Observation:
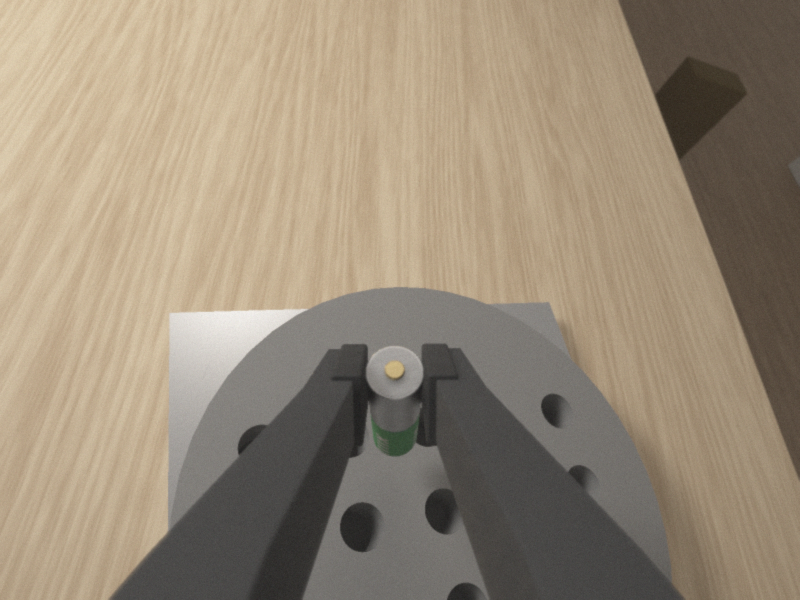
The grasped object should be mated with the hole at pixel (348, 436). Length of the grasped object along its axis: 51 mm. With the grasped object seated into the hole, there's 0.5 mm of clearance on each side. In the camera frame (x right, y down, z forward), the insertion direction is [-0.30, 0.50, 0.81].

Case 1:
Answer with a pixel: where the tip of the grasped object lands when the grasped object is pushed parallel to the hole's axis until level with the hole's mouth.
[378, 450]
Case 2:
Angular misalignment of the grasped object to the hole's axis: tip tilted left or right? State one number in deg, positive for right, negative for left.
17
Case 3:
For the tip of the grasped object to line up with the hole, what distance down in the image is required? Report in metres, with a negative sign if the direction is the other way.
-0.0042
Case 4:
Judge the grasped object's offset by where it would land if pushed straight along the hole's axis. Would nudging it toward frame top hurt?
No
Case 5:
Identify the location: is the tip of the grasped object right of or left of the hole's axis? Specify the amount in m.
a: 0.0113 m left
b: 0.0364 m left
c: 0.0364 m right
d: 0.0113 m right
d
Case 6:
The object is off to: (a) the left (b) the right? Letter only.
b
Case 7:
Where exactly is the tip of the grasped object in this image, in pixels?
[395, 434]
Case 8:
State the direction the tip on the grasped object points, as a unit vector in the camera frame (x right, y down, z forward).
[-0.01, 0.53, 0.85]
